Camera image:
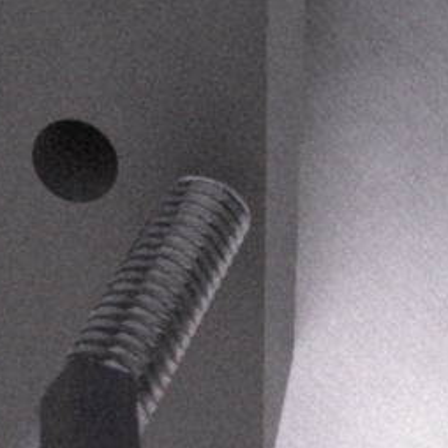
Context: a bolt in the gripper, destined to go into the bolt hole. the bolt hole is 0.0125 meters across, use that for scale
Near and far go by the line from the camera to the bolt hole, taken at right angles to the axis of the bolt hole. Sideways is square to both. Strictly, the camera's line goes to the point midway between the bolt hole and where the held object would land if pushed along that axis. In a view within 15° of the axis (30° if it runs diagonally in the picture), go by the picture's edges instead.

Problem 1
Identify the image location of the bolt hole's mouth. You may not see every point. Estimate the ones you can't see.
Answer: [74, 161]

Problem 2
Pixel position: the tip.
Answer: [208, 207]

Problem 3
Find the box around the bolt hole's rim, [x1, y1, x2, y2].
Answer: [31, 119, 118, 202]

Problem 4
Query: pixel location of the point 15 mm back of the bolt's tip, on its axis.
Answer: [161, 290]

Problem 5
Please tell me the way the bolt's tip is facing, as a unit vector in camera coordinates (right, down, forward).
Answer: [0.46, -0.70, 0.54]

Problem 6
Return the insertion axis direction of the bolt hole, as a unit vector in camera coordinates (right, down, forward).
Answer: [0.32, -0.51, 0.80]

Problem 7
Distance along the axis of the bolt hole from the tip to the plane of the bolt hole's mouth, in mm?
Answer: 4.0 mm

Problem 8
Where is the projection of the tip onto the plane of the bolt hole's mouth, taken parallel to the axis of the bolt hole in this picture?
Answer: [214, 194]

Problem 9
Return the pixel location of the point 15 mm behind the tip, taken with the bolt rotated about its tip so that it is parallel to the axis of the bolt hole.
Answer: [183, 265]

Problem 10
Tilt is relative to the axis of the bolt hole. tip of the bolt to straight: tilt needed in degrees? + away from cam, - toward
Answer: +20.6°

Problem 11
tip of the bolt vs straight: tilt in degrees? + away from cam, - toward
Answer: -20.6°

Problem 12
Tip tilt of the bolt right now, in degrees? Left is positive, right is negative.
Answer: -1.6°

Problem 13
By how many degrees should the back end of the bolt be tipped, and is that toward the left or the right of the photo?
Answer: 1.6°, toward the right.
